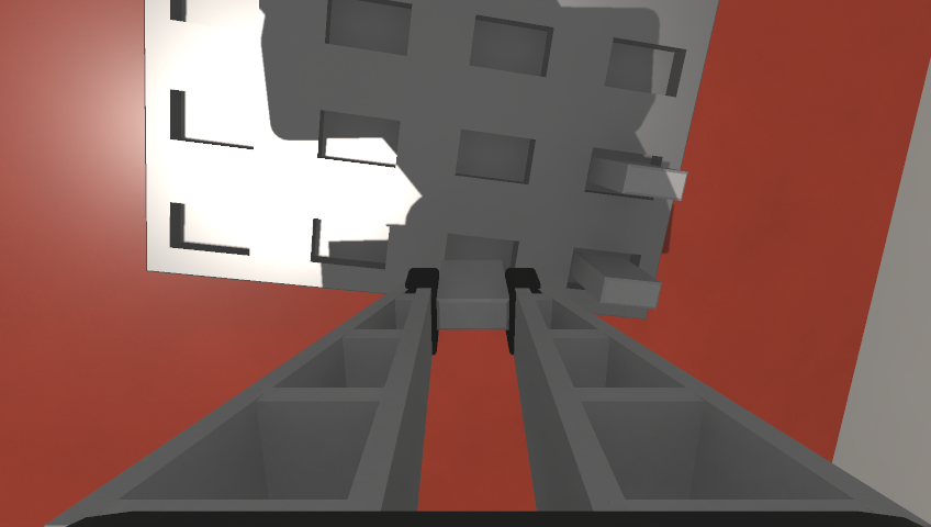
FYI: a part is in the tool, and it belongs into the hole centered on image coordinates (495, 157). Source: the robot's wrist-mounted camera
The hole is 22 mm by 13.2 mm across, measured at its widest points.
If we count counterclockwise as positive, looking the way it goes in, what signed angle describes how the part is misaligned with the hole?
7.8°
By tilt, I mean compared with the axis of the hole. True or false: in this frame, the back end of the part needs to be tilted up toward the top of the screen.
True
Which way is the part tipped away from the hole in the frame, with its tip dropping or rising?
rising
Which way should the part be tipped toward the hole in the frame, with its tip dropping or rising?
dropping
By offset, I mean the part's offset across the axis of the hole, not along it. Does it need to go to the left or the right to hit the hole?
right
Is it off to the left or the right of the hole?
left
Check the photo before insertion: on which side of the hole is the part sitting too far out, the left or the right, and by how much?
The left, 8 mm
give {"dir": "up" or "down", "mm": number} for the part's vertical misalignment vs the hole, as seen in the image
{"dir": "down", "mm": 30}
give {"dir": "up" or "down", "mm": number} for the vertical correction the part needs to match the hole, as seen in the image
{"dir": "up", "mm": 30}
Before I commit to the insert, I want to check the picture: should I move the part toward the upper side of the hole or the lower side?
Move it toward the upper side in the picture.
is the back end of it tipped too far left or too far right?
left
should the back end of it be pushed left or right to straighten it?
right
